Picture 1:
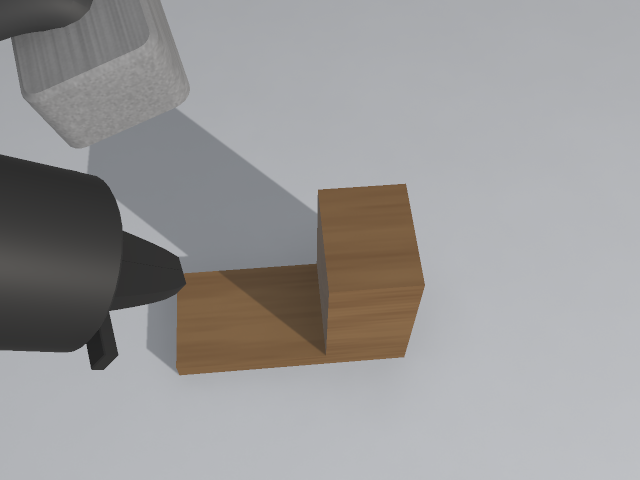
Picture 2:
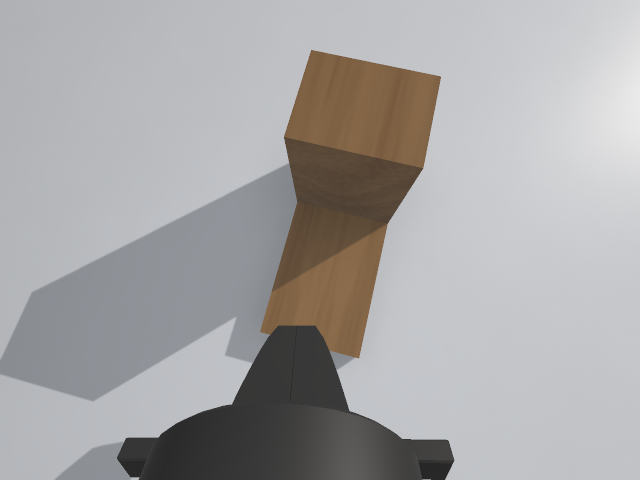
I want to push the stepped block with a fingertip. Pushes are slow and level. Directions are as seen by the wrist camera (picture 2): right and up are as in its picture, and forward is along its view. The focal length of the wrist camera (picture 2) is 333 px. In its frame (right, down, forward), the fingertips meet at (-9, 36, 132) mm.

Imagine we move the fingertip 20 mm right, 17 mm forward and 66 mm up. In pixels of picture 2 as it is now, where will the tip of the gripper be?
(344, 173)

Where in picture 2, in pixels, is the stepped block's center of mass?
(348, 182)

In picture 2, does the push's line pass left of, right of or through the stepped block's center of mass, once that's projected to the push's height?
Through it

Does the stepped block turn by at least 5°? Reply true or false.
false
